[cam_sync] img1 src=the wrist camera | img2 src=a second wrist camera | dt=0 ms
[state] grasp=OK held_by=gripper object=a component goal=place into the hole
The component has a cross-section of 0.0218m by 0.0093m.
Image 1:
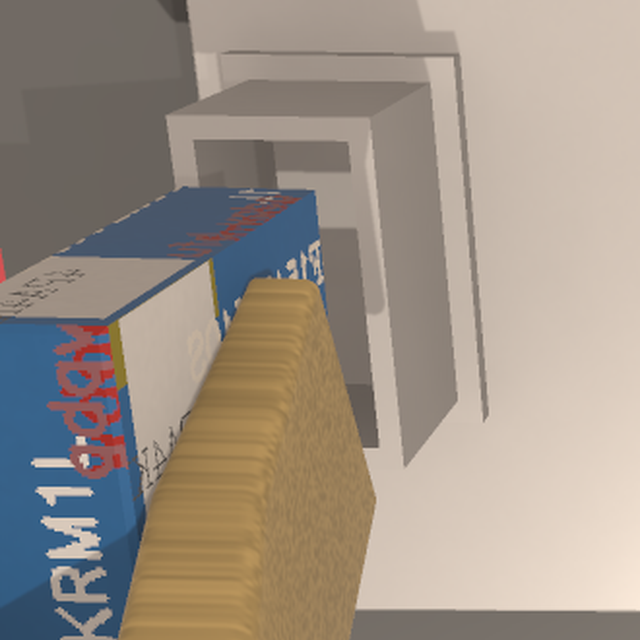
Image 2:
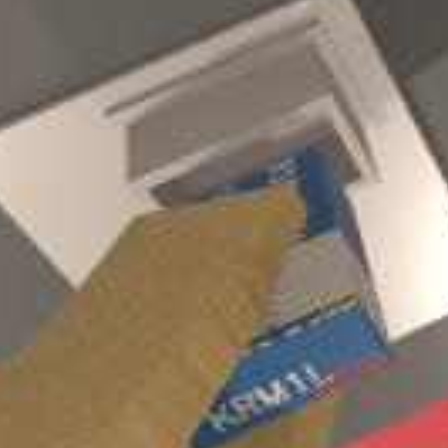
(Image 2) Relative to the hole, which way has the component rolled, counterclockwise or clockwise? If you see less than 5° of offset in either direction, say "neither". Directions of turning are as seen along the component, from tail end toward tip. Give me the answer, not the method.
neither
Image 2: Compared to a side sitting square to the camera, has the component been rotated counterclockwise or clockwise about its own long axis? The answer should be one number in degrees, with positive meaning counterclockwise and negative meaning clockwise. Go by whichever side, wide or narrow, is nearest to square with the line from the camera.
22
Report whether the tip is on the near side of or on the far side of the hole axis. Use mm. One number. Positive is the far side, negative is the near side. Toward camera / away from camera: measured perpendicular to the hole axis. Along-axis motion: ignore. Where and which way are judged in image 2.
0.5
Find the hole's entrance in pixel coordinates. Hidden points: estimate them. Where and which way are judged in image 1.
x=289, y=298
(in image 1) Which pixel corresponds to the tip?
x=266, y=336
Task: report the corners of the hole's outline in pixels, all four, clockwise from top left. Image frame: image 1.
x=193, y=139, x=348, y=141, x=379, y=448, x=233, y=447
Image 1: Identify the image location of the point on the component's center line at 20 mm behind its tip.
x=152, y=431
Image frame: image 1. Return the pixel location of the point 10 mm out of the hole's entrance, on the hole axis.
x=240, y=336
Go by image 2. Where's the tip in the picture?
x=253, y=209
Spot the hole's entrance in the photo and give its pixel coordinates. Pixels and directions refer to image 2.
x=259, y=183
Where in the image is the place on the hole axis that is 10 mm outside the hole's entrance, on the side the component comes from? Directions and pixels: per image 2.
x=266, y=223
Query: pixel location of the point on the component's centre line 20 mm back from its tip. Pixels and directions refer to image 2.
x=265, y=301
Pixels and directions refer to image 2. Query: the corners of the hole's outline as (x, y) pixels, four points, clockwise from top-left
x=147, y=189, x=324, y=110, x=364, y=178, x=197, y=254
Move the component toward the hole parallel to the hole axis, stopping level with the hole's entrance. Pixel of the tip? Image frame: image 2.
x=250, y=188
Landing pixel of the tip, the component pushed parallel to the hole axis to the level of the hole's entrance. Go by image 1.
x=292, y=316
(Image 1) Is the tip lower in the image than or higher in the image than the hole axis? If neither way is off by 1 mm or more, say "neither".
Lower
